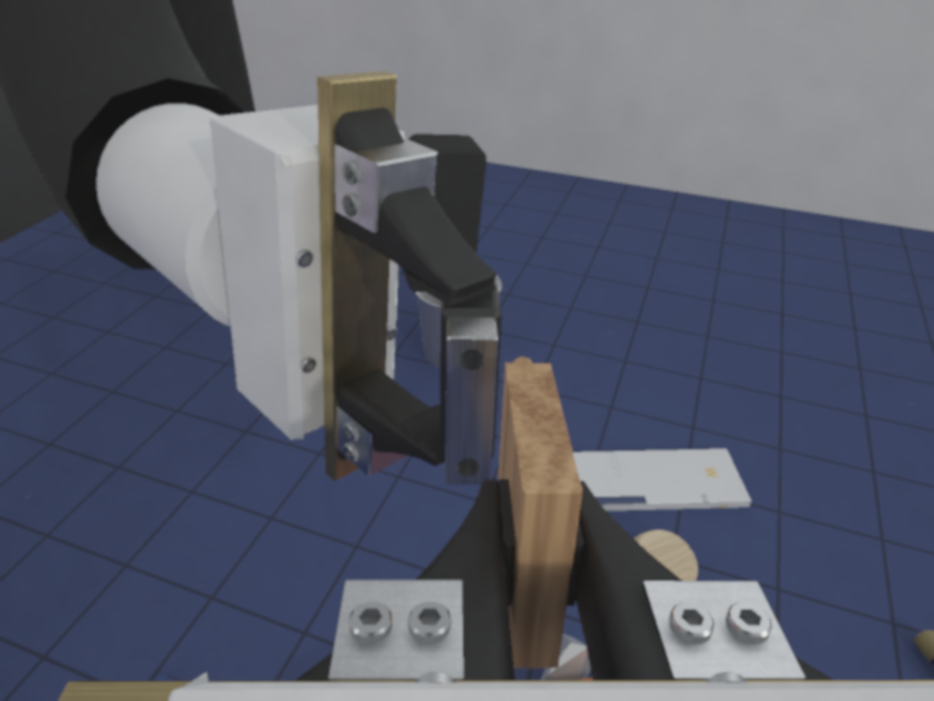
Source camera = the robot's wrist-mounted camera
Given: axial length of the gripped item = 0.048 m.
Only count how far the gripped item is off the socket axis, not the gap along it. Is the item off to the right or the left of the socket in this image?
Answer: The right
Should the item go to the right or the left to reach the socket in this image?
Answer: The left
